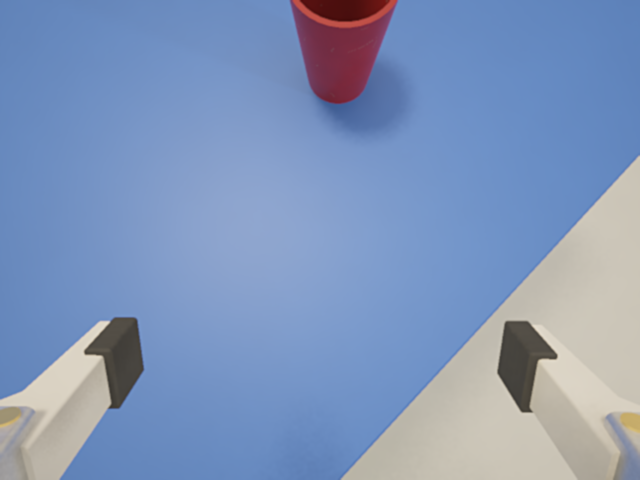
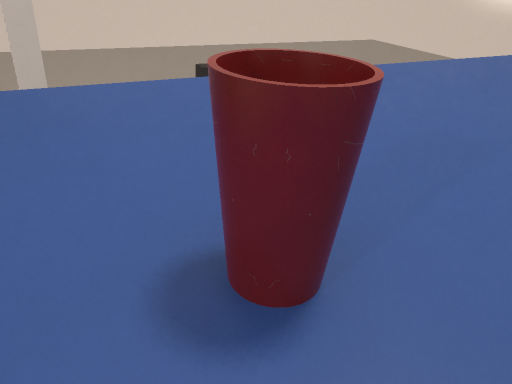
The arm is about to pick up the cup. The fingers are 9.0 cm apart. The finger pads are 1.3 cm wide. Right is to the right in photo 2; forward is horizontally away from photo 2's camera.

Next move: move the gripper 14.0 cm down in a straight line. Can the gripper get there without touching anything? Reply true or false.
true
